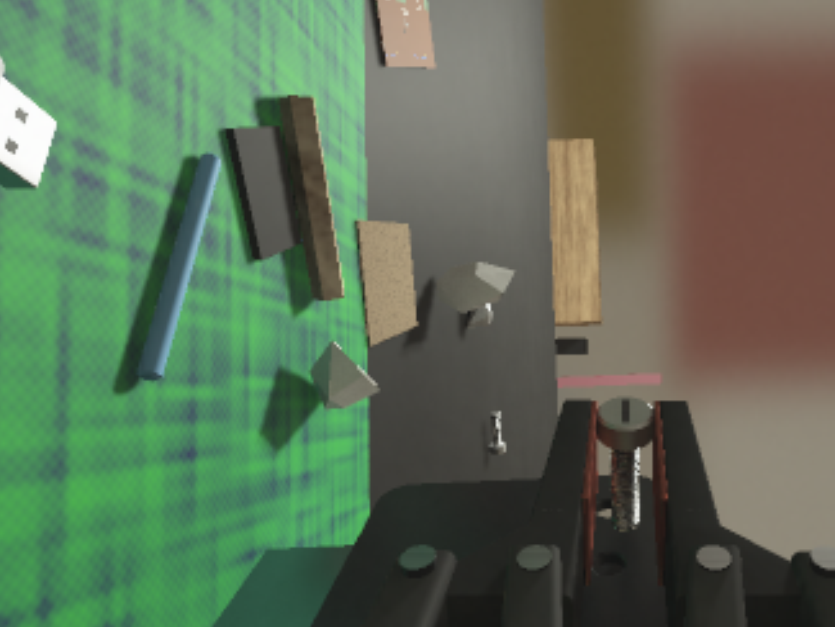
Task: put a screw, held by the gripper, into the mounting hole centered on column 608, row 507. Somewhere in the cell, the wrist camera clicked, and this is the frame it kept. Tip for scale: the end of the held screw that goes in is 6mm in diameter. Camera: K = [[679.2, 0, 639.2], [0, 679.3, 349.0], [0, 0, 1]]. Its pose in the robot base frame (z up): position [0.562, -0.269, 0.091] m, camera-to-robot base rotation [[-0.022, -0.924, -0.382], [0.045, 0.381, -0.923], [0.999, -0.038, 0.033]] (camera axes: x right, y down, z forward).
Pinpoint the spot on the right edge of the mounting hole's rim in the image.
(623, 506)

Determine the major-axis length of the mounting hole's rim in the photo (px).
29 px

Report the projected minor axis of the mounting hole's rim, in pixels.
17 px

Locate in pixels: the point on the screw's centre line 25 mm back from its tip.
(625, 425)

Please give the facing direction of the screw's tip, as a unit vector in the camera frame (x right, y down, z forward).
[-0.01, 0.88, 0.48]

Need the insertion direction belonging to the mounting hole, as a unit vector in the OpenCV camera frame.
[0.02, 0.92, 0.38]

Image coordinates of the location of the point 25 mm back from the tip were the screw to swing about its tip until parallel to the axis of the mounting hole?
(621, 418)

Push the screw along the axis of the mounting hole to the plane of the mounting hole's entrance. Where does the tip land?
(625, 532)

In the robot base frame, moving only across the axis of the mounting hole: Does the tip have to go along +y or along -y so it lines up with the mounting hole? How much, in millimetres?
-y, 9 mm

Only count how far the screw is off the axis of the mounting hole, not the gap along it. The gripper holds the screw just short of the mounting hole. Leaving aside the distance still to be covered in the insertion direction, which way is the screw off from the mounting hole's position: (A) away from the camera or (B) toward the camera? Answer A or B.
B

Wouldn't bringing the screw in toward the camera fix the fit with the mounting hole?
No

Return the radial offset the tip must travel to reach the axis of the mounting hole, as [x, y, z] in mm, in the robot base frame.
[0.0, -9.4, -3.6]

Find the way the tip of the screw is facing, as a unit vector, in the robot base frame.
[-0.99, -0.11, -0.03]

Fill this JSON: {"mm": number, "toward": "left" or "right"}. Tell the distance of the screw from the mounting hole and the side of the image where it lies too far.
{"mm": 3, "toward": "right"}

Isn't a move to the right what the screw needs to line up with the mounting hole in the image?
No

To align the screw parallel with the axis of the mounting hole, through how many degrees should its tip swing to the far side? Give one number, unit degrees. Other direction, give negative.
-6

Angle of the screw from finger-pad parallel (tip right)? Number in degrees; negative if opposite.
0

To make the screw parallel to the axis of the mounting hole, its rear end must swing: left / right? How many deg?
Left, 2 degrees

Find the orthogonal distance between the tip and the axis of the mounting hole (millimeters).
10 mm
